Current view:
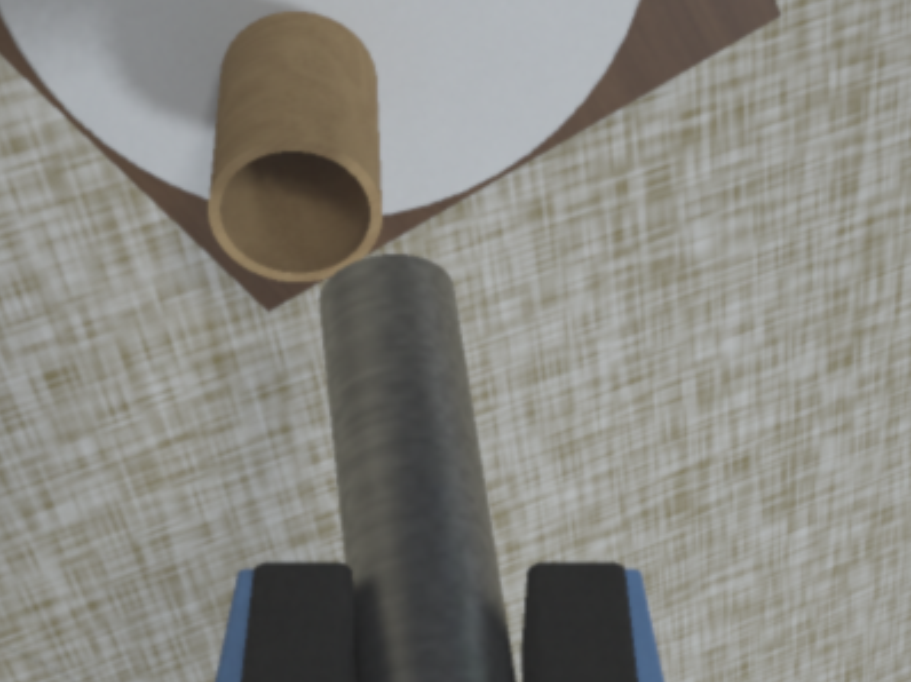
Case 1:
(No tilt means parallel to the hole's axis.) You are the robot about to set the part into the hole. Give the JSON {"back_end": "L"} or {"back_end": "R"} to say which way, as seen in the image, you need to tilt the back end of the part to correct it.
{"back_end": "L"}
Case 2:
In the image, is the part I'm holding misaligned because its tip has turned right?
No
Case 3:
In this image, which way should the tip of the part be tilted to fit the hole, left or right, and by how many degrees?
Right, 5 degrees
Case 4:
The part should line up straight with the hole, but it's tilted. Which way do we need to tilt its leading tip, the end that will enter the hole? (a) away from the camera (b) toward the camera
a
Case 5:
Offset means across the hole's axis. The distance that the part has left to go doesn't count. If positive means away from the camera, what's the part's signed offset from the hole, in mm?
-7.0 mm
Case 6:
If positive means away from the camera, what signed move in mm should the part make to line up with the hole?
+7.0 mm
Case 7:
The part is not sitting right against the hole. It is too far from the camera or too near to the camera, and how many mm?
Too near to the camera, by 7.0 mm.
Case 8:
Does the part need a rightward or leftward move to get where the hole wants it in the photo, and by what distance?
Leftward, 10.3 mm
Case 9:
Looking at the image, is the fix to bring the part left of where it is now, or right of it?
The fix is to bring it left.
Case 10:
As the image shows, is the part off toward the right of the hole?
Yes
